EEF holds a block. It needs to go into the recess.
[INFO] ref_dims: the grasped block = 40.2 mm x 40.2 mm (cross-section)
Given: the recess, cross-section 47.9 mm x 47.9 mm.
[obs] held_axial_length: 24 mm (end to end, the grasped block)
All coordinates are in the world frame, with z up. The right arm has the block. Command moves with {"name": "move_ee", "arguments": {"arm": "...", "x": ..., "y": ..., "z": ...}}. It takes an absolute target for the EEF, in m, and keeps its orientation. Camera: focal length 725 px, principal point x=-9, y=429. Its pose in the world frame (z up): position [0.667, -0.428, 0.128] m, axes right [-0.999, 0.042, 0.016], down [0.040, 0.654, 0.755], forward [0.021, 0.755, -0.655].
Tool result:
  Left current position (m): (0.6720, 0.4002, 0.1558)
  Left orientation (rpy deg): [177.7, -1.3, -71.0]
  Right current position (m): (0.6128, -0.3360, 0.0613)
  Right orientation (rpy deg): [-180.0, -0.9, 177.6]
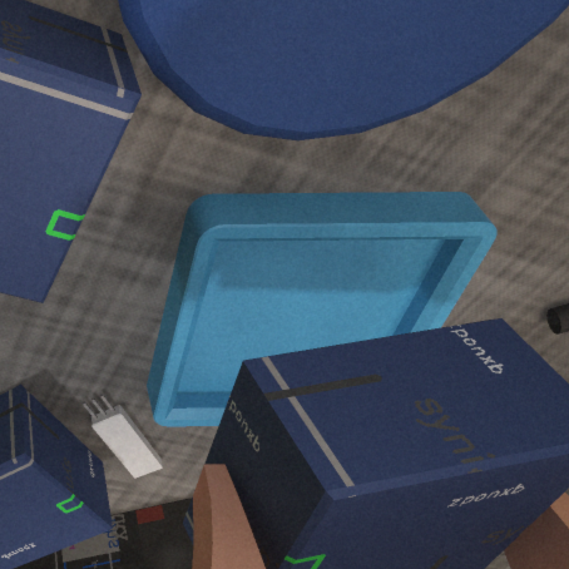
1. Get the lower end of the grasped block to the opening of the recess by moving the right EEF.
{"name": "move_ee", "arguments": {"arm": "right", "x": 0.5981, "y": -0.3173, "z": 0.0203}}
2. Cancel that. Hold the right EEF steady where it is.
{"name": "move_ee", "arguments": {"arm": "right", "x": 0.6128, "y": -0.3360, "z": 0.0613}}
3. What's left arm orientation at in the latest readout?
[177.7, -1.3, -71.0]
